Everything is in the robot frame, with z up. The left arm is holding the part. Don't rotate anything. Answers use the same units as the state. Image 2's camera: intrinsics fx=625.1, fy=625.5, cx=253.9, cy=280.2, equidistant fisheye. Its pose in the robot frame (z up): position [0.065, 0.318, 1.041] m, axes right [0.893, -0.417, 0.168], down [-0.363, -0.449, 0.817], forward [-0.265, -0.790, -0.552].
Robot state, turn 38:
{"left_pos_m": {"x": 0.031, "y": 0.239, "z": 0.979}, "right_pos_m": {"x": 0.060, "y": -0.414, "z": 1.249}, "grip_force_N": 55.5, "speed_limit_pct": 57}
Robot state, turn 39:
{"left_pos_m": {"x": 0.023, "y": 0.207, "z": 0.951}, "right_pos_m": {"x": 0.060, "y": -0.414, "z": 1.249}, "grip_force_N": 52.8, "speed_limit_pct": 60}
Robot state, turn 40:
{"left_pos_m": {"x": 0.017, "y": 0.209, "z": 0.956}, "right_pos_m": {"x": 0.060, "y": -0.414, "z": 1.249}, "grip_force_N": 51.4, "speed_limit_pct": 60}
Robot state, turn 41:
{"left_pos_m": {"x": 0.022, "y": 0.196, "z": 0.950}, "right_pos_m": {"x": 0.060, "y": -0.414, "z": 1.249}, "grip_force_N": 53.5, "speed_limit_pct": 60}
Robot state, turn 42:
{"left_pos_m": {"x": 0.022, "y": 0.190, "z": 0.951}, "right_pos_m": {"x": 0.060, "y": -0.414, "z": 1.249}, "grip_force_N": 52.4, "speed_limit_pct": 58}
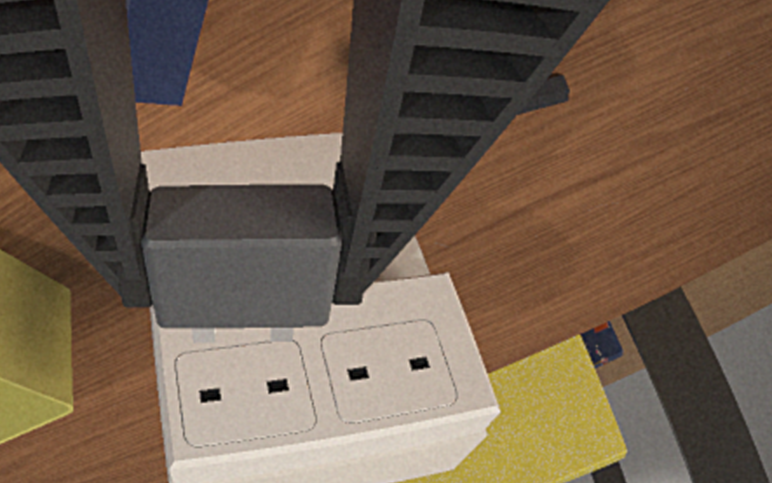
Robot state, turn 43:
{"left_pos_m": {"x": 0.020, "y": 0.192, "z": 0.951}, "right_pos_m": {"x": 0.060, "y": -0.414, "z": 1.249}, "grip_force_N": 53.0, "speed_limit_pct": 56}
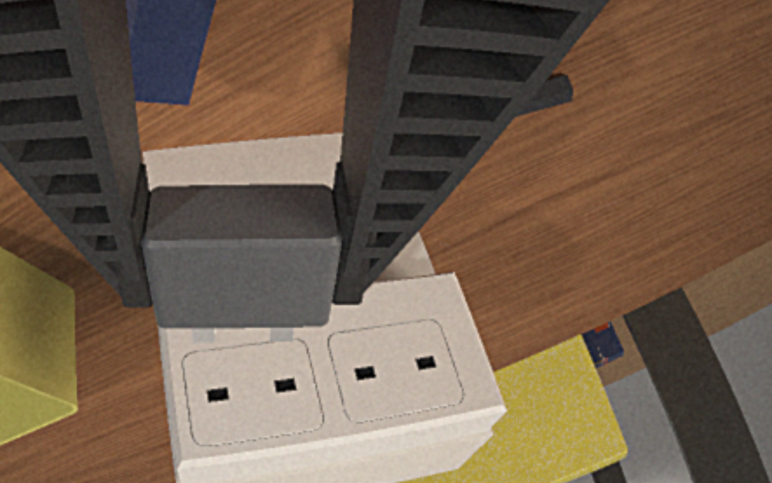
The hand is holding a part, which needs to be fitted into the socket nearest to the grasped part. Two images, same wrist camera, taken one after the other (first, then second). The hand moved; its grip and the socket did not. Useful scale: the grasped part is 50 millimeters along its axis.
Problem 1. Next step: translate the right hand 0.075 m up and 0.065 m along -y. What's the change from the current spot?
{"x": 0.000, "y": -0.065, "z": 0.075}
